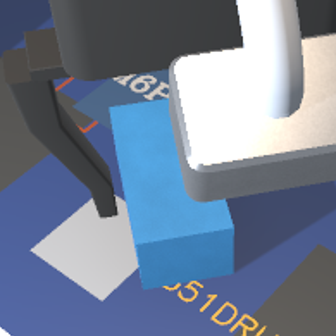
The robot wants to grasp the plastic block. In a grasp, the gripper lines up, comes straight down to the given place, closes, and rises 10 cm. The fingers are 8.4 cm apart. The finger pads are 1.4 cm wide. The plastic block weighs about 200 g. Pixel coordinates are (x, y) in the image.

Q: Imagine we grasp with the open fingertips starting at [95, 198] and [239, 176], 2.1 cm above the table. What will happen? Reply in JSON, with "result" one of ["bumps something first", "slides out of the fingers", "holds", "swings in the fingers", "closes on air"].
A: {"result": "holds"}
